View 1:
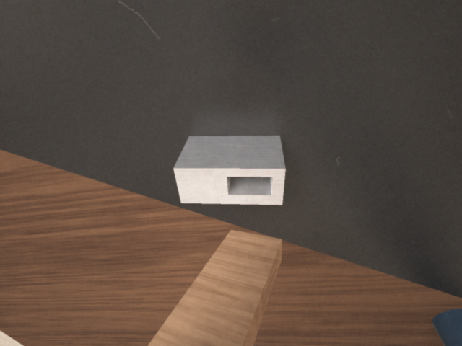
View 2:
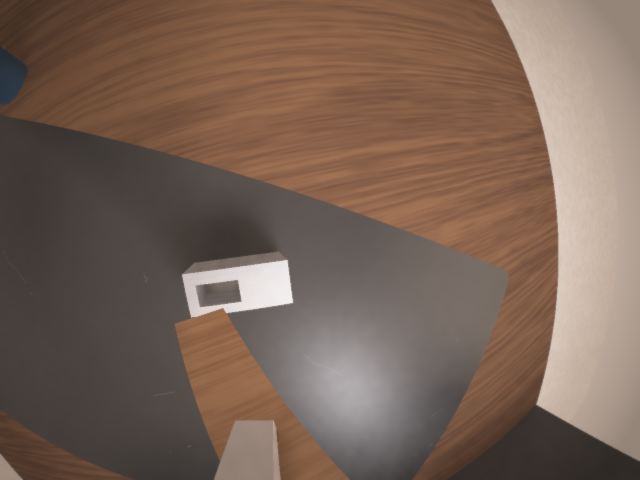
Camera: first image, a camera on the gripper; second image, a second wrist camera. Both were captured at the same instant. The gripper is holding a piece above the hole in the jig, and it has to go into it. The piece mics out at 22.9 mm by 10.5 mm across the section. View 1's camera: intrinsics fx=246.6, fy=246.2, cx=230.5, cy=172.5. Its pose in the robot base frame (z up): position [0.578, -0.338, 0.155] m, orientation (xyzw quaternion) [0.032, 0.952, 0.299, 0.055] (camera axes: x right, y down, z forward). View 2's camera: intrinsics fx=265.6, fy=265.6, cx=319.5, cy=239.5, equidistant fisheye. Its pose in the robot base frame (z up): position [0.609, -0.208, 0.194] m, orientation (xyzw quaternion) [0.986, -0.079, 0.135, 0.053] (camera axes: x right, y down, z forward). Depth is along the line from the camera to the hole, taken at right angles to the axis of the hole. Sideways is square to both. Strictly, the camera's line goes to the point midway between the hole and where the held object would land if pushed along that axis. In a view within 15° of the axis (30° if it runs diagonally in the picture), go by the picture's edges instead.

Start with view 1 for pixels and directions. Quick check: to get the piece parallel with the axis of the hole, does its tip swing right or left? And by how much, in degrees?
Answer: Left, 17.7°
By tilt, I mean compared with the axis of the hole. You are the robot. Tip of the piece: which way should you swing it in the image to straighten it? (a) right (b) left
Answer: b
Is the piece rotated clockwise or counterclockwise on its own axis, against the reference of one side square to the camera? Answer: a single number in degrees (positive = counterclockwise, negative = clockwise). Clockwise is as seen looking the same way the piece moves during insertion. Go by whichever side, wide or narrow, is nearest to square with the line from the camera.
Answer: 23.2
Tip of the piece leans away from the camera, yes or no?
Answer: Yes
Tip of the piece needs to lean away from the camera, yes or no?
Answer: No
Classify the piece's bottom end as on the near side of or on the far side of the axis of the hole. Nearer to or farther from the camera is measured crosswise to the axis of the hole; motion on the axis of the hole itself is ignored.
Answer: Near side
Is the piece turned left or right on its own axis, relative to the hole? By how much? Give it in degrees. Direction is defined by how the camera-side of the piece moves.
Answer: Left, 4.1°
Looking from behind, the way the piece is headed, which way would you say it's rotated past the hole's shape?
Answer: Counterclockwise.
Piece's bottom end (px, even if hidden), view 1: (256, 243)
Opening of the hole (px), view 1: (249, 186)
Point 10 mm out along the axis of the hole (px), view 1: (249, 197)
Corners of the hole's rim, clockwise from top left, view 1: (226, 176), (272, 176), (271, 195), (228, 194)
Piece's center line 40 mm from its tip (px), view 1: (216, 321)
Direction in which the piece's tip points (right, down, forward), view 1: [0.39, -0.35, 0.85]
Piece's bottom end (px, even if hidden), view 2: (202, 324)
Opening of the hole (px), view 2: (218, 293)
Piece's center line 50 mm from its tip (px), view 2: (241, 409)
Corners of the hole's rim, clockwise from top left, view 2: (195, 285), (238, 279), (241, 301), (199, 307)
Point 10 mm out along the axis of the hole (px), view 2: (216, 298)
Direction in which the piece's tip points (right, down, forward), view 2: [-0.56, -0.26, 0.78]
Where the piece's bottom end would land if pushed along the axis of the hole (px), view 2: (212, 296)
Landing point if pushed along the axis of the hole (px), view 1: (256, 184)
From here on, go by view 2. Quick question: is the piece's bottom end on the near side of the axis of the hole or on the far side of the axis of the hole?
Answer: Far side
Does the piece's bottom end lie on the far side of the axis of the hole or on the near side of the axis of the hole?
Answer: Far side
